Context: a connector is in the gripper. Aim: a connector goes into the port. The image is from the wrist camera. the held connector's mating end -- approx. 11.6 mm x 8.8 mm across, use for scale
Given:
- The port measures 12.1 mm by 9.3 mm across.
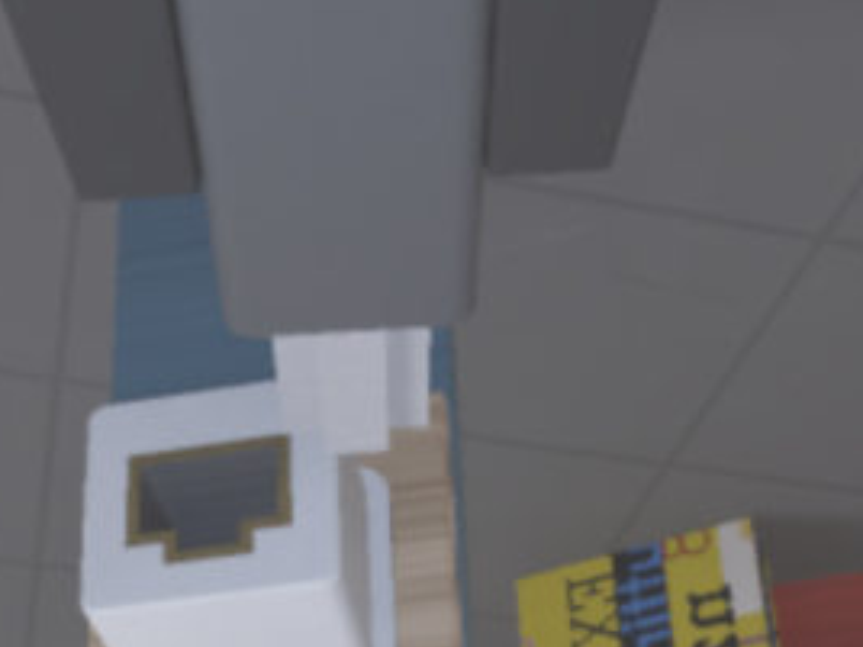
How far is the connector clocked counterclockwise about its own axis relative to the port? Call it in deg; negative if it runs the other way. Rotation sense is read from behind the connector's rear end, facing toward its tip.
1

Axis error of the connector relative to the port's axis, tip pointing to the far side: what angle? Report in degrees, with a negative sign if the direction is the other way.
3

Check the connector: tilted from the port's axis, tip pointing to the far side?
yes

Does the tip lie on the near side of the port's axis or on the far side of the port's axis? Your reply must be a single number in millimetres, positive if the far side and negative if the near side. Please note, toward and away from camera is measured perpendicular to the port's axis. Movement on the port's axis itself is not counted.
0.7
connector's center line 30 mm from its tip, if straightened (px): [268, 91]
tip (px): [354, 398]
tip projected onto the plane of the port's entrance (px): [361, 424]

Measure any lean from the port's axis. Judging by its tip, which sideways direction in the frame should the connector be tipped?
Right
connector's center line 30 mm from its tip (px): [338, 89]
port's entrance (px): [208, 490]
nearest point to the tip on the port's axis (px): [197, 465]
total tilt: 9°
